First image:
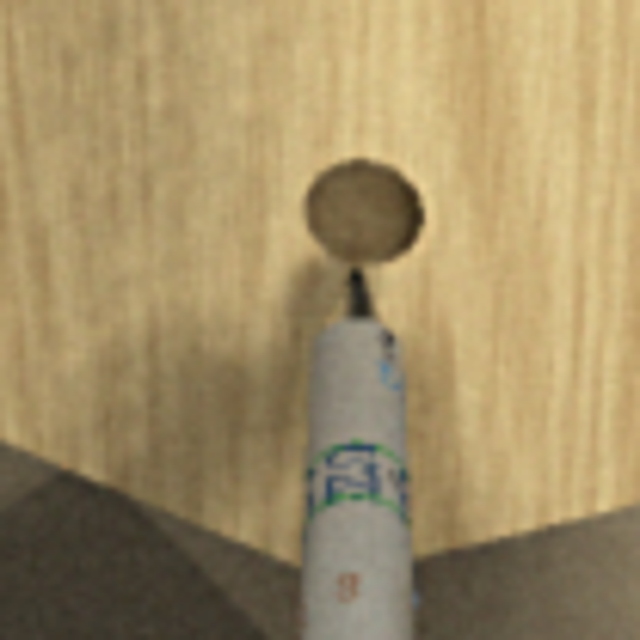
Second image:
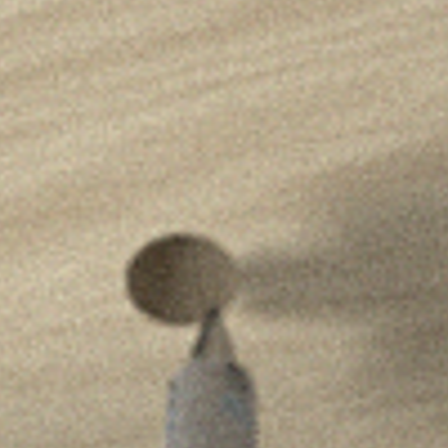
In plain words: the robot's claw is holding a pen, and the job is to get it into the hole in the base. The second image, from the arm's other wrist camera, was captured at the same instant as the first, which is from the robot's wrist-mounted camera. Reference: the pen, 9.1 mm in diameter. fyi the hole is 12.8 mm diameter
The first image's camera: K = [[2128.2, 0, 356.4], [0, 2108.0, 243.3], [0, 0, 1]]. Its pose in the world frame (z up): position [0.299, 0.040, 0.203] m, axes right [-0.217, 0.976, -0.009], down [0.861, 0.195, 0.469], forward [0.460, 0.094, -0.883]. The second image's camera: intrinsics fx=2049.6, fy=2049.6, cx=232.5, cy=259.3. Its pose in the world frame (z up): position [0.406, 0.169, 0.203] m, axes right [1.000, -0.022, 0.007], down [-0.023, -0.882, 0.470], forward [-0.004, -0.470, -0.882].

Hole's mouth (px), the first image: (363, 213)
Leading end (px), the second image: (213, 309)
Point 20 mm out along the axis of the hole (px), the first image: (338, 305)
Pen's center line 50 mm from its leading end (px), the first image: (356, 558)
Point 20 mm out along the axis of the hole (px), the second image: (184, 392)
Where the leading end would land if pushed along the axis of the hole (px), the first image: (364, 242)
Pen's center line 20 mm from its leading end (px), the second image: (212, 406)
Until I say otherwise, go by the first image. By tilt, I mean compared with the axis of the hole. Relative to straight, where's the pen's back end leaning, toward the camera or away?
It's leaning toward the camera.
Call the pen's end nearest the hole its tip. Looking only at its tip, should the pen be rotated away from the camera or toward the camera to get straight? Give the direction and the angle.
Toward the camera, 2°
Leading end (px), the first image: (356, 272)
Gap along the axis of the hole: 6.7 mm
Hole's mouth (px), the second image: (181, 280)
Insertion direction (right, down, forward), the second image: [-0.03, -0.57, 0.82]
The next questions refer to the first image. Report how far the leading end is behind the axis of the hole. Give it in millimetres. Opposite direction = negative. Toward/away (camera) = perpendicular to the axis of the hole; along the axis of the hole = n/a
+3.4
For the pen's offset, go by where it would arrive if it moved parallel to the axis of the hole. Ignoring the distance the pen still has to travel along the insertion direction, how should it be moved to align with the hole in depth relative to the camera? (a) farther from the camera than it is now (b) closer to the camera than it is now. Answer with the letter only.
b
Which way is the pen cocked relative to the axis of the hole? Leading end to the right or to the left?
Left
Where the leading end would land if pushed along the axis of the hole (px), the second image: (212, 273)
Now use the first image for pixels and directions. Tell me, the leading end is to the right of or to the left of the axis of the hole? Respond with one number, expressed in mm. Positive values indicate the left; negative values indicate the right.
-0.9
